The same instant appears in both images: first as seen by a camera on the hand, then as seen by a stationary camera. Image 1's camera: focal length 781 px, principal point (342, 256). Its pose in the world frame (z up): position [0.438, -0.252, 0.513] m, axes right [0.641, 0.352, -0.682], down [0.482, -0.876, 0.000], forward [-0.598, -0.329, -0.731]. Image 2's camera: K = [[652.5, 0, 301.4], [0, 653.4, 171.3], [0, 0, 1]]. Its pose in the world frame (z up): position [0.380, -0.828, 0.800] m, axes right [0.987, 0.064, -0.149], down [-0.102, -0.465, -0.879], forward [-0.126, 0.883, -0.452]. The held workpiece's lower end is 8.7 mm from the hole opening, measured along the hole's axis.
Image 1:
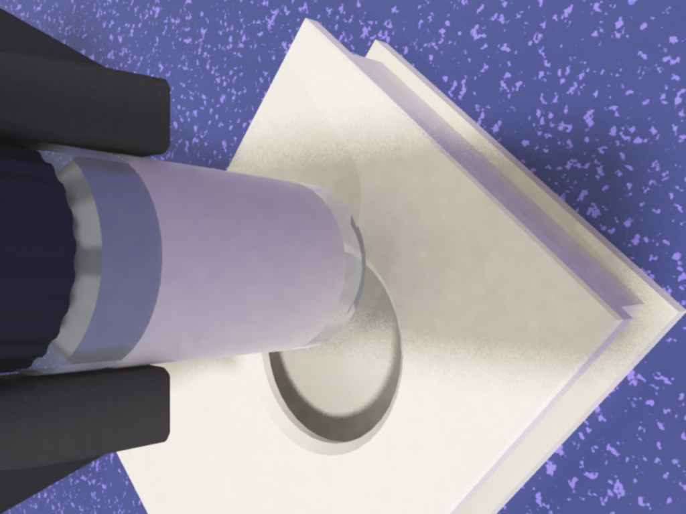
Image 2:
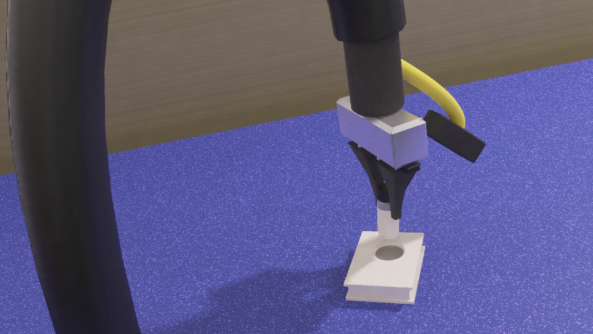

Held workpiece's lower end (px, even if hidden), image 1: (309, 266)
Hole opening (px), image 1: (318, 345)
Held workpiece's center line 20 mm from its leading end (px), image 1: (190, 262)
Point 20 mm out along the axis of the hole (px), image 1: (203, 359)
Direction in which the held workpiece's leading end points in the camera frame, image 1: [0.60, 0.03, 0.80]
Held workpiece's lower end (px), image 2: (388, 235)
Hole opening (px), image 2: (389, 251)
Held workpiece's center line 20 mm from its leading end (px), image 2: (388, 217)
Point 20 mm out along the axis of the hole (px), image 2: (387, 233)
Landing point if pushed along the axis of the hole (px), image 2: (389, 243)
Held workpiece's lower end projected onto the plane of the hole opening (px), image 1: (354, 265)

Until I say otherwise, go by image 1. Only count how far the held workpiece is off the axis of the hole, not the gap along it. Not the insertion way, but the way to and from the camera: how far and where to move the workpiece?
8.1 mm farther from the camera

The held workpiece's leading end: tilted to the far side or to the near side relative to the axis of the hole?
Far side

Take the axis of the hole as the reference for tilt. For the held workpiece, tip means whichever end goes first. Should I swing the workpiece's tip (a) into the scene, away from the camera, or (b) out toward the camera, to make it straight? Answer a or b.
b

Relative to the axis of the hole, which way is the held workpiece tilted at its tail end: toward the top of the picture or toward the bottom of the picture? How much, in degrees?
1 deg up

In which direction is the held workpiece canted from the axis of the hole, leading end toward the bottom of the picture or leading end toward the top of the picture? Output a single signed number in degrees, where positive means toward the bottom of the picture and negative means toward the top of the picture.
1
